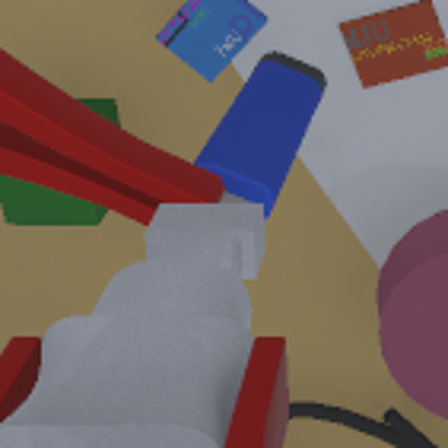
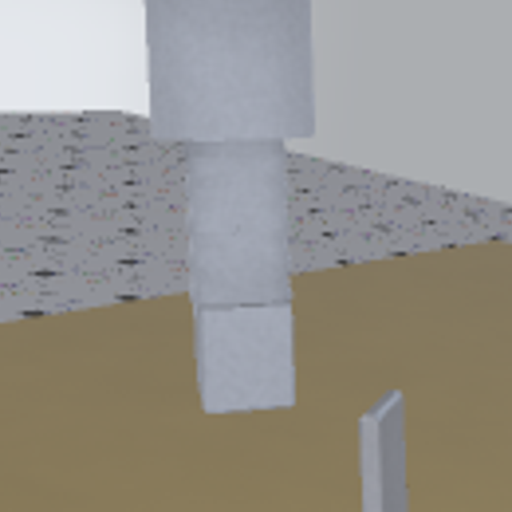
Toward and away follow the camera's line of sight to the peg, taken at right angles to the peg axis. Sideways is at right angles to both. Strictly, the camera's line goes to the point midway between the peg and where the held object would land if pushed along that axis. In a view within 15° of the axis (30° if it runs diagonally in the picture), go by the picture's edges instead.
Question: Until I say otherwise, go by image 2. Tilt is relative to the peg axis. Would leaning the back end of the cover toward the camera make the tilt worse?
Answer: No
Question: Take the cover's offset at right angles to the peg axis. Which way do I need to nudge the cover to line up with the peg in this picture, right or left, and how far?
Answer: Right, 13 mm
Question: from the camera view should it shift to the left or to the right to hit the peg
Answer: to the right
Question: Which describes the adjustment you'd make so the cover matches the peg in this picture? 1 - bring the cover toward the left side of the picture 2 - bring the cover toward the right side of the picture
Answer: 2
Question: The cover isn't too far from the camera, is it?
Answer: Yes, it is.
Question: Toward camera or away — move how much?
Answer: 6 mm toward the camera.
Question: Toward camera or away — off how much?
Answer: 6 mm away from the camera.
